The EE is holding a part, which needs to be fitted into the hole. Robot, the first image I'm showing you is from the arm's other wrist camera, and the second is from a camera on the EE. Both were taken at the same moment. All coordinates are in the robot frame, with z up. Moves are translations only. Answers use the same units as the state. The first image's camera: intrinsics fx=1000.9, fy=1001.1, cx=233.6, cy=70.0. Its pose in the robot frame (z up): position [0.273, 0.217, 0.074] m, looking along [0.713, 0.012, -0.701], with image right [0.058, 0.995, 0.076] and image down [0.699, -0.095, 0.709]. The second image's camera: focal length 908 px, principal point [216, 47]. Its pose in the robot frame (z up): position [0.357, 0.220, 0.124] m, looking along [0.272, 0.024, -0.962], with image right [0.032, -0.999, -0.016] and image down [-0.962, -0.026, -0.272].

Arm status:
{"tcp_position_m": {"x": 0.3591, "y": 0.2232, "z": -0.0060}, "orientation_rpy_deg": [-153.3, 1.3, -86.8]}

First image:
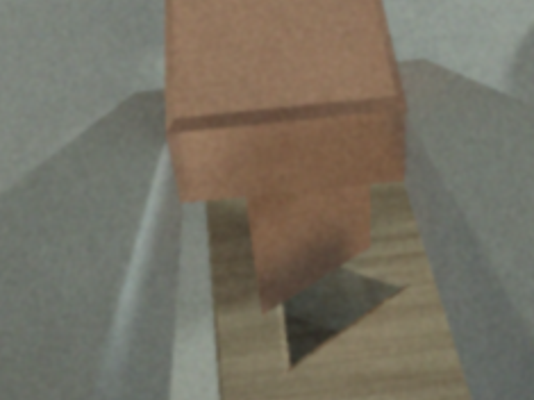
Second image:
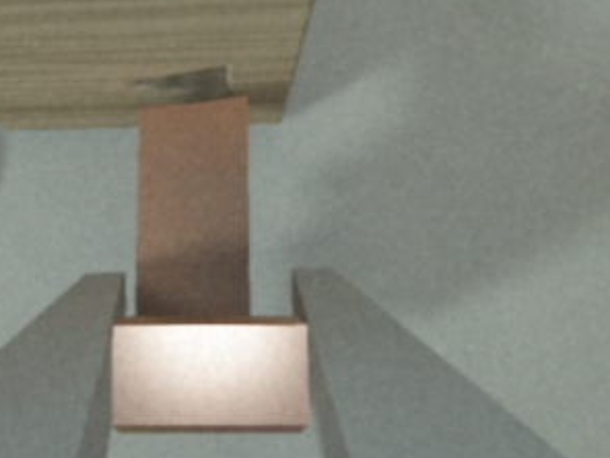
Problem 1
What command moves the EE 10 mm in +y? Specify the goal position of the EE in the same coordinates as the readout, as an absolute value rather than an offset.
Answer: {"x": 0.3591, "y": 0.2332, "z": -0.0060}
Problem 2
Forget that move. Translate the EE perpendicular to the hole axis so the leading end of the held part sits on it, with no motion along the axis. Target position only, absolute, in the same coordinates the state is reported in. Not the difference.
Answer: {"x": 0.3590, "y": 0.2259, "z": -0.0010}
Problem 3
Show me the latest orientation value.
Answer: [-153.3, 1.3, -86.8]
